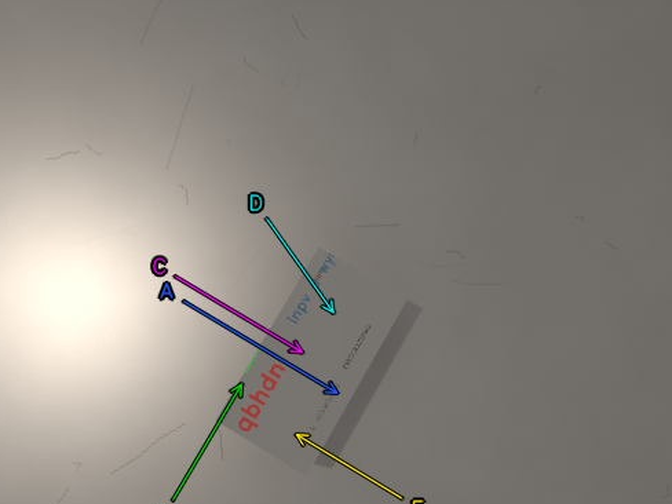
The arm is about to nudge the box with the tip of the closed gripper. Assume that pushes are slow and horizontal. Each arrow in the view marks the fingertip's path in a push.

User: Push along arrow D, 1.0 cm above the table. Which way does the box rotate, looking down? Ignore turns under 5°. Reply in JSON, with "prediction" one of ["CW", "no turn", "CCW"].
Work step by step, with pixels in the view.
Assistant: The push goes from [266, 218] to [333, 312].
In the view, it goes mostly down.
The center of mass is at [311, 358].
The push's line passes right of the center of mass.
Pushing down, right of the center of mass, turns it clockwise.
Answer: {"prediction": "CW"}
